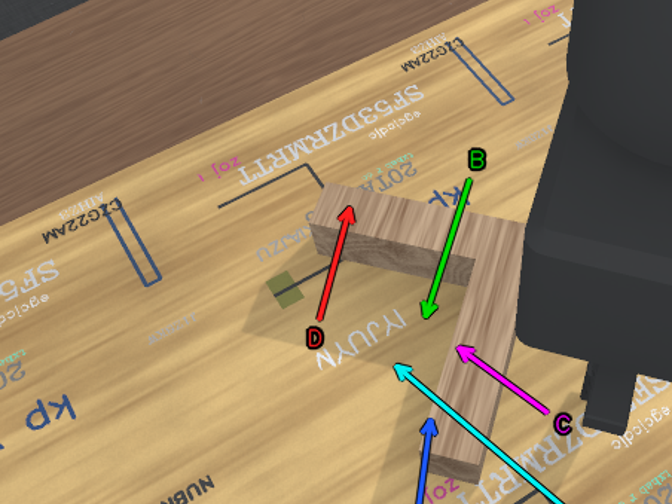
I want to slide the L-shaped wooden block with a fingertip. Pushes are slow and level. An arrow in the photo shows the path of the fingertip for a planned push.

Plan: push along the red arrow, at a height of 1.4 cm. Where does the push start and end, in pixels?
From (319, 318) to (349, 208)

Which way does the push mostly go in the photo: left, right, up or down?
up

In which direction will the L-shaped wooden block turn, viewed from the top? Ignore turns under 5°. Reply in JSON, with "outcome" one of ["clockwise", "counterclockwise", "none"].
{"outcome": "clockwise"}
